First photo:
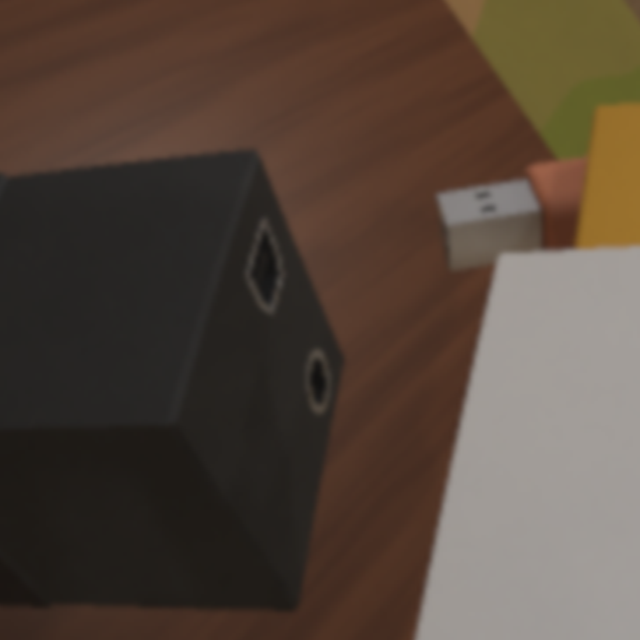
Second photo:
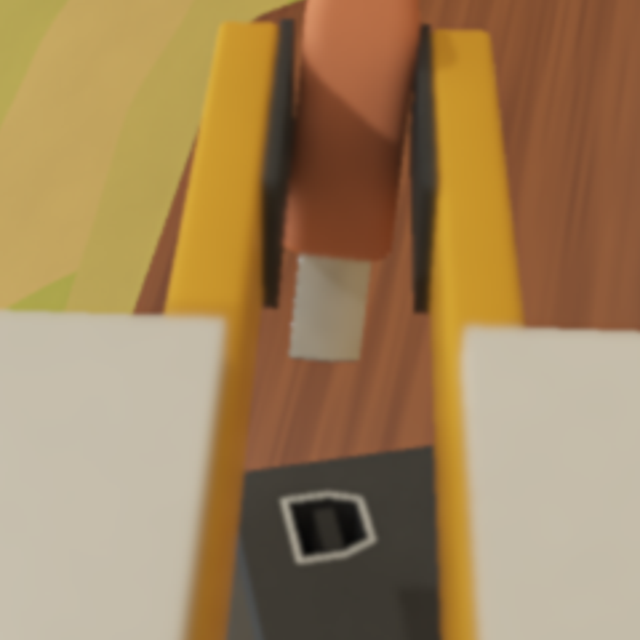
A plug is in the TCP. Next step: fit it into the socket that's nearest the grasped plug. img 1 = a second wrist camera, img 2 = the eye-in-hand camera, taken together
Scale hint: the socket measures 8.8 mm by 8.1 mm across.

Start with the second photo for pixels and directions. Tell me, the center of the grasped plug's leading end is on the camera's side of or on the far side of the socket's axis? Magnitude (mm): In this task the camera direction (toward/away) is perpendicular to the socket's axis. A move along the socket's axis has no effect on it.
Far side, 4 mm
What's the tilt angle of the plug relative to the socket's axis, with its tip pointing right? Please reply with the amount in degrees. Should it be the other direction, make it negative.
-5
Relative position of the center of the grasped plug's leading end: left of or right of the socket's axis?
Left
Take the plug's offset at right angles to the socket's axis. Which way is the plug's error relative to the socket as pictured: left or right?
Left
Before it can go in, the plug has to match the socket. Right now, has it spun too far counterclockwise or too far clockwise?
clockwise
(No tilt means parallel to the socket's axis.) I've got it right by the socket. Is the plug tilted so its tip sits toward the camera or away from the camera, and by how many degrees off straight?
Tip toward the camera, 19°
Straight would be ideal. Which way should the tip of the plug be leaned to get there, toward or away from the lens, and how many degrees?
Away from the lens, 19°
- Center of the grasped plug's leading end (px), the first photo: [442, 234]
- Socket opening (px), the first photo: [266, 270]
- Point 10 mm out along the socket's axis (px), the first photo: [340, 265]
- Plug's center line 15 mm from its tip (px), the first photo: [559, 215]
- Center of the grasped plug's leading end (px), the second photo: [324, 348]
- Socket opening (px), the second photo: [329, 524]
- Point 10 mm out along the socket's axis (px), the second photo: [330, 461]
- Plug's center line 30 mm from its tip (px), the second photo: [356, 69]
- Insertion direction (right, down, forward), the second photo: [-0.04, 0.80, 0.60]
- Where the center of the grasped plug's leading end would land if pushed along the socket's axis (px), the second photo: [320, 499]
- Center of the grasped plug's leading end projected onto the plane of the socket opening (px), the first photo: [272, 246]
